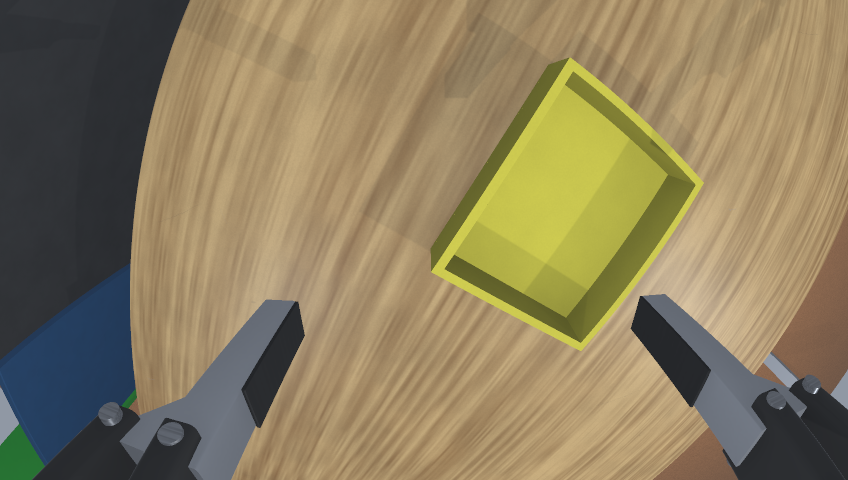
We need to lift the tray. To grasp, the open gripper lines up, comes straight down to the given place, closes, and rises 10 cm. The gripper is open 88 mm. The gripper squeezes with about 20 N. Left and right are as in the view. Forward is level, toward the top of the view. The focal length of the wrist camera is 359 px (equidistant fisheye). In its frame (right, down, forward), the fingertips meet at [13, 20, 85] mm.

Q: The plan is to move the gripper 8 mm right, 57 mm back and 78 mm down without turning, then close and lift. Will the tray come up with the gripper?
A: No
